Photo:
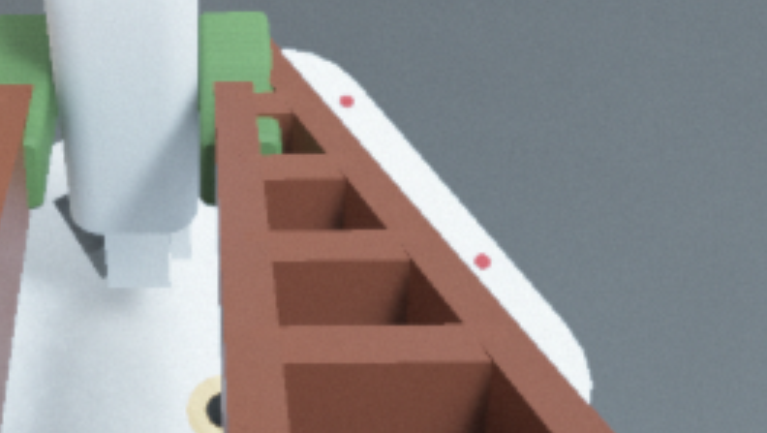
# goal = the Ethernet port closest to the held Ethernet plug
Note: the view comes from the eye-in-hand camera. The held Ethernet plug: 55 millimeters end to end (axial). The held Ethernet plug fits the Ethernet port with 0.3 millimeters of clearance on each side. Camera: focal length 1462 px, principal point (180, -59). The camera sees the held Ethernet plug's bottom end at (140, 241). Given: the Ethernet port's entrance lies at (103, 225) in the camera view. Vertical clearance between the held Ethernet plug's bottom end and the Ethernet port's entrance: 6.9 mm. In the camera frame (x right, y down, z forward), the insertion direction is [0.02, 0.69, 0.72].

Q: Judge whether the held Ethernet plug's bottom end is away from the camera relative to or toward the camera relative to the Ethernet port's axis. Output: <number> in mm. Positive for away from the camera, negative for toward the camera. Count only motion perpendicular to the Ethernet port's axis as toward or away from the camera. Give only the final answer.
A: -7.0

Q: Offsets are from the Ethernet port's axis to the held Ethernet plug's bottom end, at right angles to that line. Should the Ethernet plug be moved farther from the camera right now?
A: Yes
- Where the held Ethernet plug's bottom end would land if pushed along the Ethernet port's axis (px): (143, 274)
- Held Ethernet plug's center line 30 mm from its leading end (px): (129, 69)

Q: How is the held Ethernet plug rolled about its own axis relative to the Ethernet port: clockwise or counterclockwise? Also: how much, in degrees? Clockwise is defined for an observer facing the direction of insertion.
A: Clockwise, 31 degrees

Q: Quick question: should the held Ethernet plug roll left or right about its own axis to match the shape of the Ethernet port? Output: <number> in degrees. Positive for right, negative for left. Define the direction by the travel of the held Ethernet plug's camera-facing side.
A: +31

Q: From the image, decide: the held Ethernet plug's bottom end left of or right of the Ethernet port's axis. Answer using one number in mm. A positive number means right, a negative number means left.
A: +4.0
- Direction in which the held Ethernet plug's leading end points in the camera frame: [0.02, 0.69, 0.72]

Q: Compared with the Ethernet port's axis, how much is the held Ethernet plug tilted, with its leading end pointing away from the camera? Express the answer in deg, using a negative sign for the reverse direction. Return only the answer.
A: 0
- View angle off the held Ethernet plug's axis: 32 degrees
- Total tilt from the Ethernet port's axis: 0 degrees
